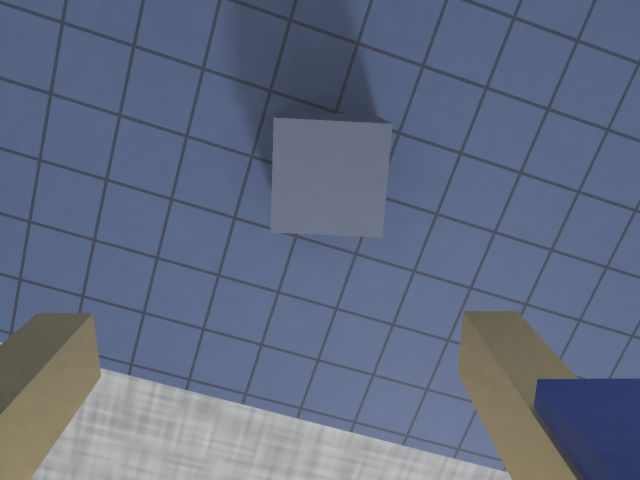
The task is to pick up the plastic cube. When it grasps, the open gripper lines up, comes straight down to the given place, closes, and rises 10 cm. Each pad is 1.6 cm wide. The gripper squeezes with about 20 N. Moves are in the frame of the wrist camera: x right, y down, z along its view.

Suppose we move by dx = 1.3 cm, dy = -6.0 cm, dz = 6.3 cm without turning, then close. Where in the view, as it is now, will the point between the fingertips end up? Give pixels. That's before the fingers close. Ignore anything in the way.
(331, 138)

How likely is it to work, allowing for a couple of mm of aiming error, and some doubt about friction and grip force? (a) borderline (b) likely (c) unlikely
b

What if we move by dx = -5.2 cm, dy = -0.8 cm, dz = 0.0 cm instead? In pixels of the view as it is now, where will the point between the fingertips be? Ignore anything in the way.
(60, 310)

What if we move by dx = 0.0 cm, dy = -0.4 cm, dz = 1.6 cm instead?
(285, 317)

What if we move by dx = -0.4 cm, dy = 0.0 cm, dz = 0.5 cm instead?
(266, 339)

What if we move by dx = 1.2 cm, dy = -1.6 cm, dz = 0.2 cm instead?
(332, 272)

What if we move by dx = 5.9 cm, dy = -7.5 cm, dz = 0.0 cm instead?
(529, 25)

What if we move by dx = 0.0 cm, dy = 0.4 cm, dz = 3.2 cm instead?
(288, 335)
